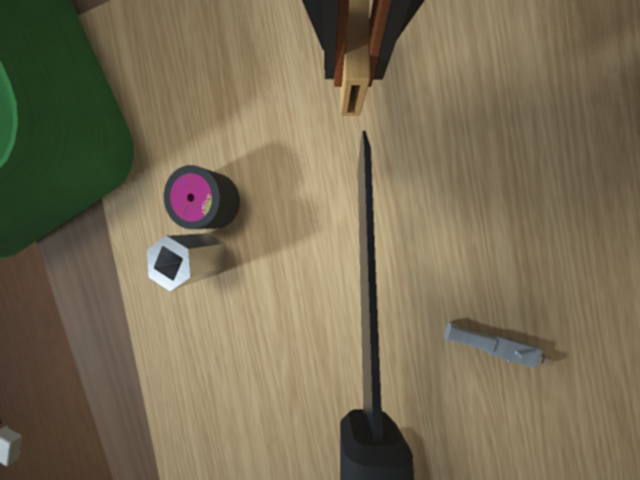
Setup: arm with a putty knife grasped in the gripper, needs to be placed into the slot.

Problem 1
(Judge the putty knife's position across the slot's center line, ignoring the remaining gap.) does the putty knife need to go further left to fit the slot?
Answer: yes
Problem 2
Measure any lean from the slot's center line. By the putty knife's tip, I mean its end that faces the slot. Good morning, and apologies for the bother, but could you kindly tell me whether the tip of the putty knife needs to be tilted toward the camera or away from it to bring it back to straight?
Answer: Toward
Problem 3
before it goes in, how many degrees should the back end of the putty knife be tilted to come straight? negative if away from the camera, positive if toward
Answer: -9.8°
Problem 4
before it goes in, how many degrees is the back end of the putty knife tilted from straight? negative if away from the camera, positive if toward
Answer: +9.8°
